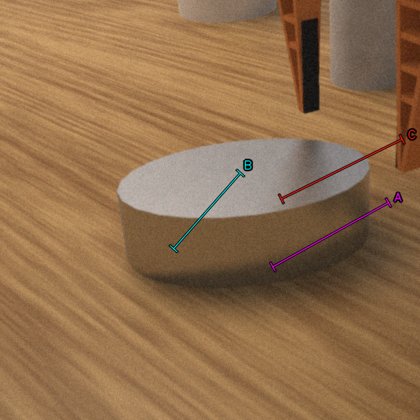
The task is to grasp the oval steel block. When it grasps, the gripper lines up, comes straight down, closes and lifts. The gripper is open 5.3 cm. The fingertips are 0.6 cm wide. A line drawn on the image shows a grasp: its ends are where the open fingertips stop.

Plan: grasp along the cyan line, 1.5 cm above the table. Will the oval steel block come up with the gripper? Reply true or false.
false
